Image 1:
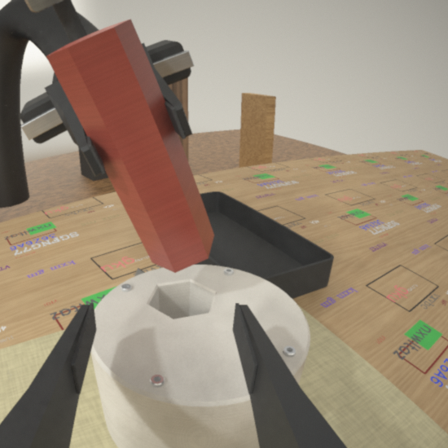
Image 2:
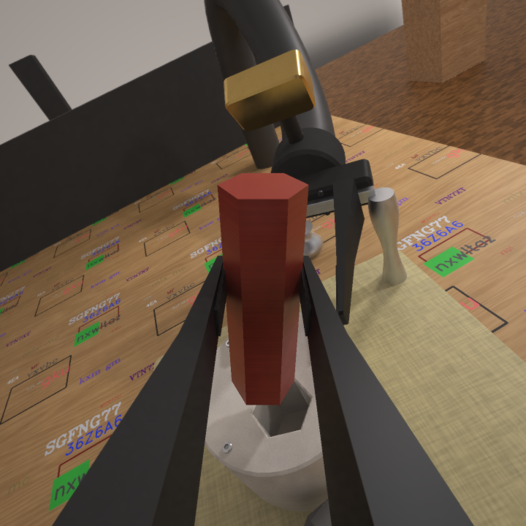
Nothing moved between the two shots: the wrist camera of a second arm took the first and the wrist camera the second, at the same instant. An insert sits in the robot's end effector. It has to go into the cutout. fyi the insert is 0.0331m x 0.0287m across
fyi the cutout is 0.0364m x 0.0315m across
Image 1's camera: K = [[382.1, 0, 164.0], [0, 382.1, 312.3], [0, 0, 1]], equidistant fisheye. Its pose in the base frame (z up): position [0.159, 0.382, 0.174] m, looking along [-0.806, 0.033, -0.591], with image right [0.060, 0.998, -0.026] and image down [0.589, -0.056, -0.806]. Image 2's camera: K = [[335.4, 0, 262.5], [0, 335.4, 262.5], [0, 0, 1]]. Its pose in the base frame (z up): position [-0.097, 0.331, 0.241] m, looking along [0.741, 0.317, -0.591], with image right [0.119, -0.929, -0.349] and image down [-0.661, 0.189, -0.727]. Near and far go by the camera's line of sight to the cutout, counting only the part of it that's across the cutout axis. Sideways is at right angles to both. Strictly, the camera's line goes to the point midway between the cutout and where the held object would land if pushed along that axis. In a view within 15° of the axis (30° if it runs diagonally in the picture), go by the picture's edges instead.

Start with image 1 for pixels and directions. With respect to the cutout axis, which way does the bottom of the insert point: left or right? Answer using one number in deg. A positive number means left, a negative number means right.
-17.9
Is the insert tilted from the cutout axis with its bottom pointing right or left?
right
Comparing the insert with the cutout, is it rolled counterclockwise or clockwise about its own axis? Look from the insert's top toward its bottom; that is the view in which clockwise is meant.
clockwise
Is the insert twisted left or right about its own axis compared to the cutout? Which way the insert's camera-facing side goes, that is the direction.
left
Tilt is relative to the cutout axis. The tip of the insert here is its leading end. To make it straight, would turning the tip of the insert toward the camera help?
Yes
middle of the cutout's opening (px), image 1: (182, 297)
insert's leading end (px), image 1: (183, 248)
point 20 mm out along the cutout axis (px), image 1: (182, 264)
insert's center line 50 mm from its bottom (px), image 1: (145, 160)
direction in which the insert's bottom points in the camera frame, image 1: [0.34, 0.63, 0.70]
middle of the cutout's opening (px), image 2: (280, 405)
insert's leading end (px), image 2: (262, 381)
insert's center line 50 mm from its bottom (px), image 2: (262, 306)
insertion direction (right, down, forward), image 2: [0.35, 0.73, 0.59]
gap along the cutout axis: 28.2 mm
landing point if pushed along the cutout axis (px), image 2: (280, 406)
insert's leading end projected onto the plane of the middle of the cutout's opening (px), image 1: (183, 296)
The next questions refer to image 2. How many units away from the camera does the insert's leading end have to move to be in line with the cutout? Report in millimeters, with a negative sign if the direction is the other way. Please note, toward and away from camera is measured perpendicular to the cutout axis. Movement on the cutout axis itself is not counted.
0.2
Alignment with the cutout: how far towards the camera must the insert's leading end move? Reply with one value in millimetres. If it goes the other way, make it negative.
-0.2
